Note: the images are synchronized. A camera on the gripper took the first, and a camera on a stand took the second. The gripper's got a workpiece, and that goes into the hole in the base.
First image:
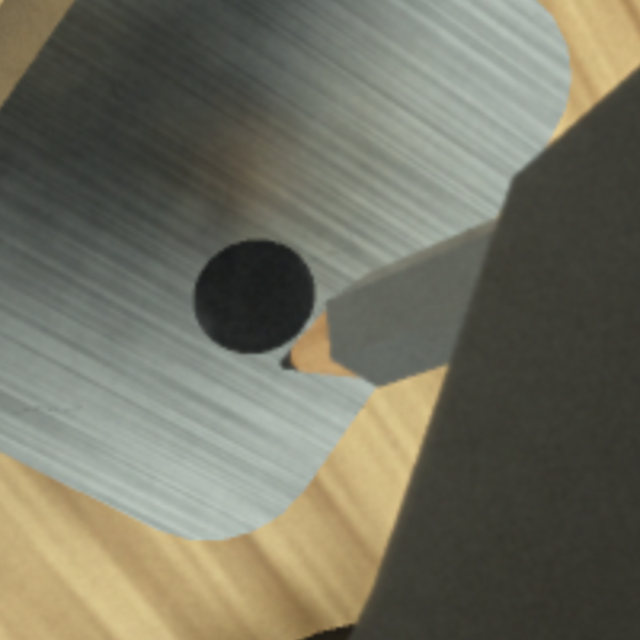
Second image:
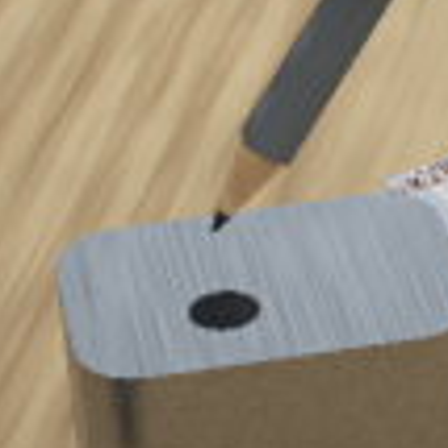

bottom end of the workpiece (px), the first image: (284, 364)
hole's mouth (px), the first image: (255, 297)
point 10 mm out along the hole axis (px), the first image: (270, 329)
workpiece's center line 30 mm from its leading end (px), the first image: (442, 303)
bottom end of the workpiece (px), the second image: (213, 231)
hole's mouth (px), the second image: (224, 310)
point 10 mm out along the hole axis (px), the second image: (219, 262)
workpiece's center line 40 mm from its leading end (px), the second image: (330, 41)
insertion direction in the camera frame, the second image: [0.02, 0.80, 0.61]
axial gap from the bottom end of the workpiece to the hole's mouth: 16.9 mm
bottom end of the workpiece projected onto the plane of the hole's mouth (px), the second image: (220, 313)
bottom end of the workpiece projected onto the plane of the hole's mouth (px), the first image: (257, 306)
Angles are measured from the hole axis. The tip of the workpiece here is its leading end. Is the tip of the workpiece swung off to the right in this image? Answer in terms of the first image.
No.
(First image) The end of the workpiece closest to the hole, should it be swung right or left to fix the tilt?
It should be swung right.
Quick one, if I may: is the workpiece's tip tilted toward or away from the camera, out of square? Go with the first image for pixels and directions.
Away
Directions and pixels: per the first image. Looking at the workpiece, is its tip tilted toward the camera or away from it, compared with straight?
away
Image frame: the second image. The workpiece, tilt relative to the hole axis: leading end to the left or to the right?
left
